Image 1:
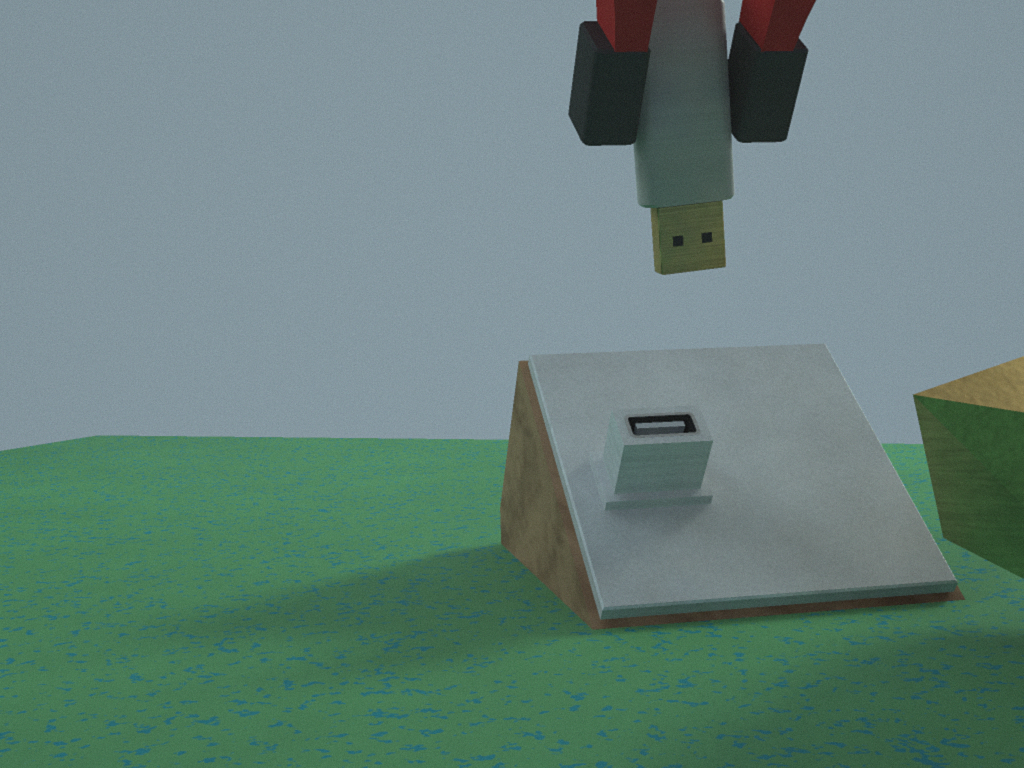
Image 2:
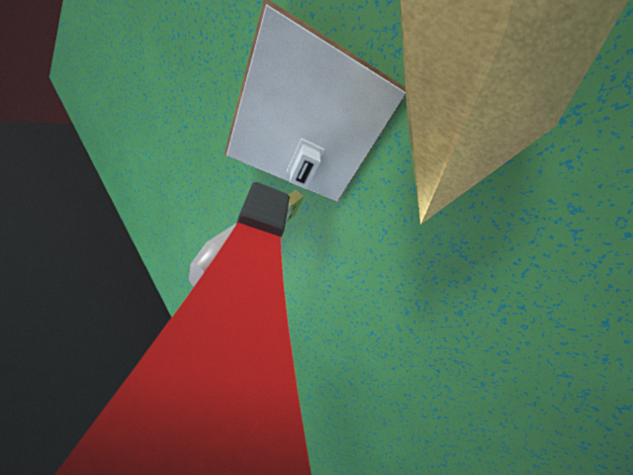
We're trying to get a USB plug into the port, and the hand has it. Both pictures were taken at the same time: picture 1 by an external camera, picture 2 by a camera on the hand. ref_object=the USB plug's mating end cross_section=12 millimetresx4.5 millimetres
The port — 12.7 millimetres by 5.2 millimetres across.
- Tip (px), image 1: (690, 269)
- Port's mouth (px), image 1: (662, 424)
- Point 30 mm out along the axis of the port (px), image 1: (690, 299)
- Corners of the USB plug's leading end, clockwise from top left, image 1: (654, 272), (717, 264), (726, 267), (661, 275)
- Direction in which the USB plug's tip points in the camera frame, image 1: [0.09, 0.97, 0.23]
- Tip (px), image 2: (294, 203)
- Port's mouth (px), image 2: (304, 172)
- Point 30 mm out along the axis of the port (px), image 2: (303, 203)
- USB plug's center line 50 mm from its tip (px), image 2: (199, 274)
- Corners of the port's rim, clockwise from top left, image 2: (305, 160), (314, 164), (304, 184), (295, 180)
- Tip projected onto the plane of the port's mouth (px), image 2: (297, 168)
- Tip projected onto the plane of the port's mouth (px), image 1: (658, 409)
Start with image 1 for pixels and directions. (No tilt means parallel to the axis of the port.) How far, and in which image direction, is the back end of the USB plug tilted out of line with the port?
16° to the left
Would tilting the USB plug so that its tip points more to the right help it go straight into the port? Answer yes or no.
no
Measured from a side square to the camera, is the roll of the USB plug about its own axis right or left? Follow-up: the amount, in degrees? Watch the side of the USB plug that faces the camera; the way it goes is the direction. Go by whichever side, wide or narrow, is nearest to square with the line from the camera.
Right, 18 deg
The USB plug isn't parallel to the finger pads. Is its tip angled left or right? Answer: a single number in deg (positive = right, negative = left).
+5
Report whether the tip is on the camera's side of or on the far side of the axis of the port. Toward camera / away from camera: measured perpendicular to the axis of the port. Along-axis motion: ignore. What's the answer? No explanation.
Far side
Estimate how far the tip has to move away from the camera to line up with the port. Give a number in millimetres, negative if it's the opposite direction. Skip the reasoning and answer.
-4.1
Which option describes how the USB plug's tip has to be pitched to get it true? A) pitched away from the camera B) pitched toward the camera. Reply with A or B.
A
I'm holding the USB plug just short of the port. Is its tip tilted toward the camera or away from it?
Toward the camera.
